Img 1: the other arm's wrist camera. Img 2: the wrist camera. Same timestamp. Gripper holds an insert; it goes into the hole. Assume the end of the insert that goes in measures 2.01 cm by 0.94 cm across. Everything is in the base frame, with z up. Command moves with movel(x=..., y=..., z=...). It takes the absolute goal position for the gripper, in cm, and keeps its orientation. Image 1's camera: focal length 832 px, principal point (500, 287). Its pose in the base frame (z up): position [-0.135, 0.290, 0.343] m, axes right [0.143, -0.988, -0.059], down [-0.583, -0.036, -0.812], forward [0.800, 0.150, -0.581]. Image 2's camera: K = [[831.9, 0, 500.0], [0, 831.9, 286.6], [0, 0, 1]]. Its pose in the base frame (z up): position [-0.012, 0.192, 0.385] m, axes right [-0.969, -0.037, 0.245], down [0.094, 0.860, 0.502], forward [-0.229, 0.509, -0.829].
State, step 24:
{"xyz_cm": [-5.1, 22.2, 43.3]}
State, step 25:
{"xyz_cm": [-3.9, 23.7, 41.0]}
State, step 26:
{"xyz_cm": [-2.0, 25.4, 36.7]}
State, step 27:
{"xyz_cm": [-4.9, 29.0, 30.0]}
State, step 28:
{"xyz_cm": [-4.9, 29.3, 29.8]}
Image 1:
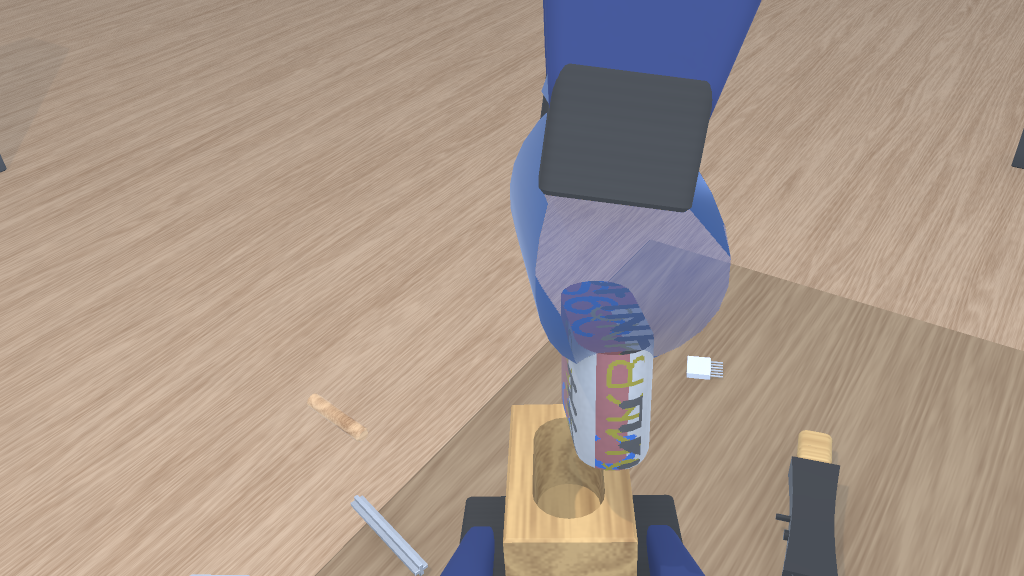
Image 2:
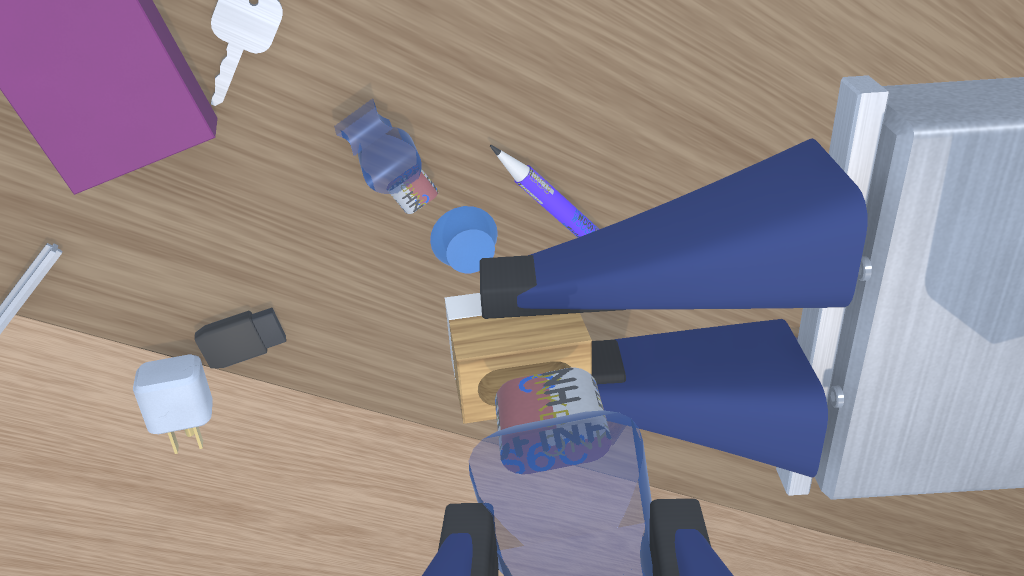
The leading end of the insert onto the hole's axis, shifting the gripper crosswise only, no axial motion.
movel(x=-4.7, y=29.8, z=29.8)
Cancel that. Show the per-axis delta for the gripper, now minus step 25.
[-1.0, 5.6, -11.2]
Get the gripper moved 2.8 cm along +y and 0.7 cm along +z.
movel(x=-4.9, y=32.1, z=30.5)
